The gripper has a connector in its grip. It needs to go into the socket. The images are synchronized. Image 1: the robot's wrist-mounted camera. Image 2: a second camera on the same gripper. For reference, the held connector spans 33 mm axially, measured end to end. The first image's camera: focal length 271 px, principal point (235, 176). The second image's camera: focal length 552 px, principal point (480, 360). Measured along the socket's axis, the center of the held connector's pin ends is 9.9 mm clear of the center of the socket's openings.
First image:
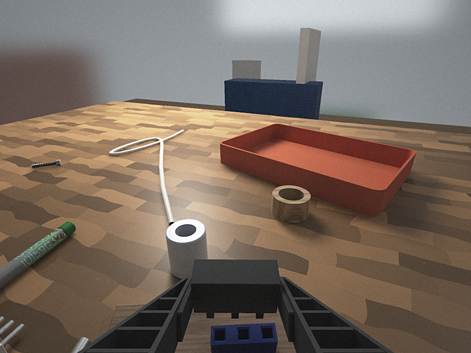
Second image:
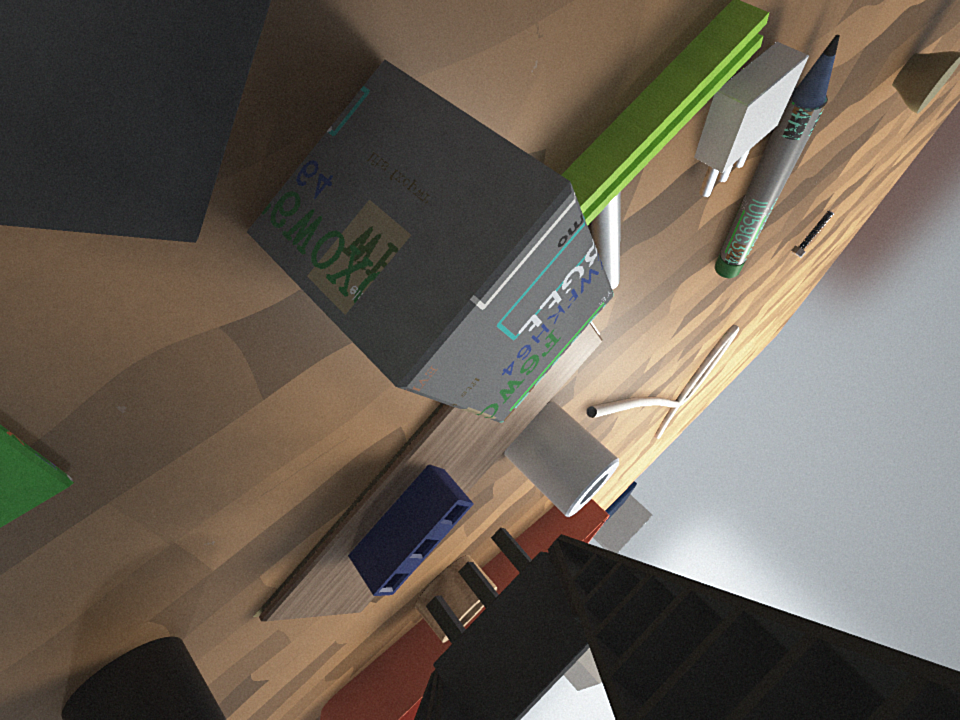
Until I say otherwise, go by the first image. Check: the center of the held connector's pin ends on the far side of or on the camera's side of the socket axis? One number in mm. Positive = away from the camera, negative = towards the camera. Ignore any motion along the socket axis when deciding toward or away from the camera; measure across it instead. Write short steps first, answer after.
The first image: leading end at (235, 315), socket at (243, 333)
The second image: leading end at (465, 566), socket at (424, 548)
Let g be the gap along the axis, d the offset away from the first image's camera, and s the offset to the right in the first image
s ≈ -4.5 mm
In the first image it looks 7.7 mm out along the axis: 0.43 g + 0.9 d + 0.03 s = 7.7
In the second image it looks 10.1 mm out along the axis: 0.92 g + 0.36 d + 0.12 s = 10.1
Solving: g = 10.0 mm, d = 3.9 mm
So: 3.9

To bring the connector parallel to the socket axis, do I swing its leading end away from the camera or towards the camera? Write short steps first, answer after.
If it were straight, the connector would be seen about 28° from end-on
It's seen about 31° from end-on
Its back end leans 31 - 28 = 3° away from the camera, so its leading end points towards the camera
So: away

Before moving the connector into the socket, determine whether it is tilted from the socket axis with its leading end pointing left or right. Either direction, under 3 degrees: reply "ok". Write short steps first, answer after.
Leading end at (235, 315)
30 mm back along its center line: (235, 275)
If it were straight, that would be at (234, 277)
The difference has a component of 0.9 px right
At about 2.31 px/mm, that's 0.9 / 2.31 = 0.4 mm
Its back end leans asin(0.4 / 30) = 1° that way, so its leading end points left
So: ok

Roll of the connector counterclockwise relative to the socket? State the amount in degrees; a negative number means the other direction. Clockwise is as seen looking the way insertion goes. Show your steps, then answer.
Across its leading end, its midline runs from (207, 314) to (262, 315)
Matched to the socket, that would run from (206, 316) to (262, 313)
So it's rolled about 3° clockwise
So: -3

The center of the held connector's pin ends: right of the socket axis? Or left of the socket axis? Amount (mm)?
left, 4.5 mm

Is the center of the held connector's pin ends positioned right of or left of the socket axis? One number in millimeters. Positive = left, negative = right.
4.5
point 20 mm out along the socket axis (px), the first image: (244, 312)
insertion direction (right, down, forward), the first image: [0.00, 0.82, 0.57]
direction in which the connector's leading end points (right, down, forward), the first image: [-0.01, 0.85, 0.53]
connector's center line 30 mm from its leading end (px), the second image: (545, 670)
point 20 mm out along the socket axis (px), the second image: (471, 612)
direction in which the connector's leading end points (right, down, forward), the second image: [-0.62, -0.60, 0.50]
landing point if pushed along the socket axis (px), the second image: (443, 537)
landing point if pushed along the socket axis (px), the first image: (235, 325)
